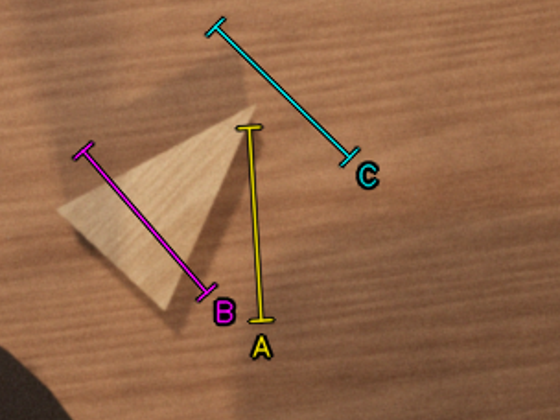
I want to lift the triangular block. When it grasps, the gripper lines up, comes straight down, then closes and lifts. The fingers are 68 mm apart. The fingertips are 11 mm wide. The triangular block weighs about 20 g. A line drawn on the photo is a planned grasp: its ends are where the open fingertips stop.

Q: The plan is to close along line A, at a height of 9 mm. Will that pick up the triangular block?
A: No.
